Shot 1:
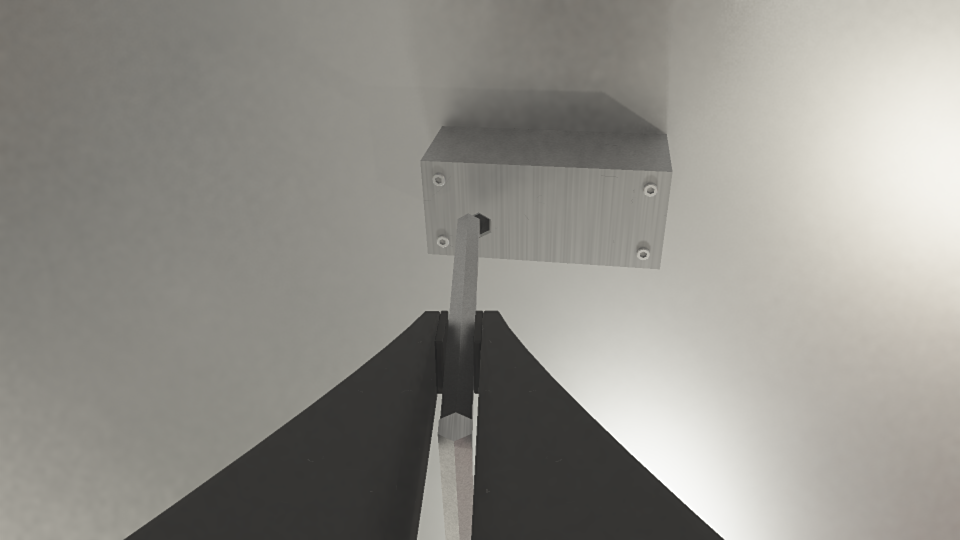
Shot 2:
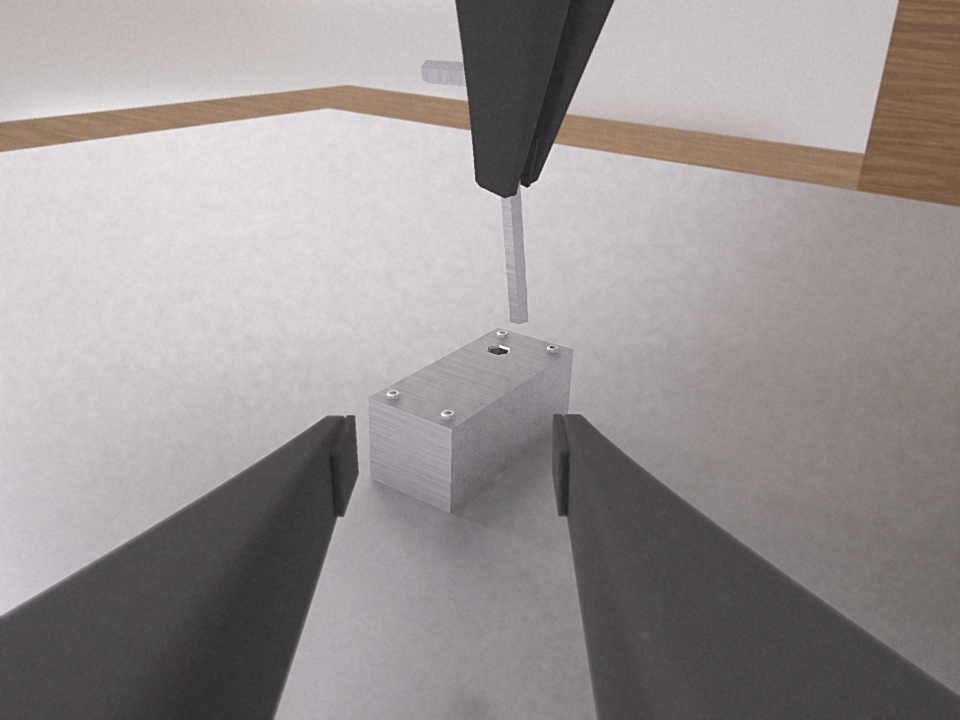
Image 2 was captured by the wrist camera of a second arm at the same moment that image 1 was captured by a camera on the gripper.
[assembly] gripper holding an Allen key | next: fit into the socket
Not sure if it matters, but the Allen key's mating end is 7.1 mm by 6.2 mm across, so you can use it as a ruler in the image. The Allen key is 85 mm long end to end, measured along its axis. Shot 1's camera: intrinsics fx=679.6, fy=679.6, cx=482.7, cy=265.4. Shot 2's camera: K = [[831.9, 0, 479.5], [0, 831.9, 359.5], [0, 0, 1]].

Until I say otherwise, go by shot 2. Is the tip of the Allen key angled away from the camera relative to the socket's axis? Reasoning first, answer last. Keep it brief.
Tip at (519, 320)
30 mm back along its center line: (514, 238)
If it were straight, that would be at (524, 235)
The difference has a component of 3.0 px toward the camera
At about 0.86 px/mm, that's 3.0 / 0.86 = 3.5 mm
Its tail end leans asin(3.5 / 30) = 7° that way, so its tip points away from the camera
So: Yes
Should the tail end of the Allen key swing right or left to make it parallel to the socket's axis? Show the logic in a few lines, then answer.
Tip at (519, 320)
30 mm back along its center line: (514, 238)
If it were straight, that would be at (524, 235)
The difference has a component of 10.1 px left
At about 3.07 px/mm, that's 10.1 / 3.07 = 3.3 mm
Its tail end leans asin(3.3 / 30) = 6° that way, so its tip points right
So: Right
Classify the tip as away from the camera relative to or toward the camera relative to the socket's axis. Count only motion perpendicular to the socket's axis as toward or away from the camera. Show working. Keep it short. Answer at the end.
Shot 2: tip at (519, 320), socket at (498, 349)
Shot 1: tip at (468, 223), socket at (478, 225)
Let g be the gap along the axis, d the offset away from shot 2's camera, and s the offset to the right in shot 2
s ≈ 6.7 mm
In shot 2 it looks 10.6 mm out along the axis: 0.91 g + 0.41 d - 0.01 s = 10.6
In shot 1 it looks -3.0 mm across the axis (right is positive): -0.62 d - 0.78 s = -3.0
Solving: g = 13.3 mm, d = -3.6 mm
So: Toward
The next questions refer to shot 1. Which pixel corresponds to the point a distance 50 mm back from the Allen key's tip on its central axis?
(461, 334)
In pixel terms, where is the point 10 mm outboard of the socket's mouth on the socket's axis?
(473, 241)
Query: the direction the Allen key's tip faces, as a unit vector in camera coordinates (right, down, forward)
[0.01, -0.55, 0.83]
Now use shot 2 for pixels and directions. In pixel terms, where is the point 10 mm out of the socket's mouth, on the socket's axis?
(499, 323)
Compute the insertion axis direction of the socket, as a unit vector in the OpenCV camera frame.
[-0.03, 0.91, 0.42]
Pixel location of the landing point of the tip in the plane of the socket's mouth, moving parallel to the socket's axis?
(517, 355)
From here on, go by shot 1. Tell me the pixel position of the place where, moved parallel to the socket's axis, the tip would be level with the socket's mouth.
(476, 203)
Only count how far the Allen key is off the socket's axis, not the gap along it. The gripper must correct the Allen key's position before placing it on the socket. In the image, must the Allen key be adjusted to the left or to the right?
To the right
